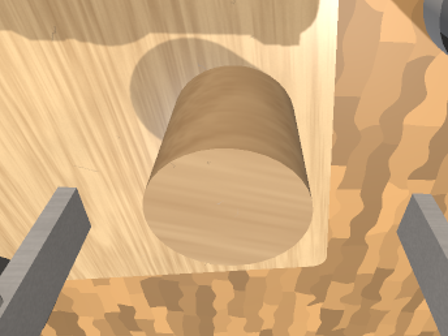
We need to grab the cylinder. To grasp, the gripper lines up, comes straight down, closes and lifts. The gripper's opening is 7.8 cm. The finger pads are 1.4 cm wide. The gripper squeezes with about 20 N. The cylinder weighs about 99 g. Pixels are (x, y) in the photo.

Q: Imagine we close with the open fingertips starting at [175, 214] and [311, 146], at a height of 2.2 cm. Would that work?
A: Yes.
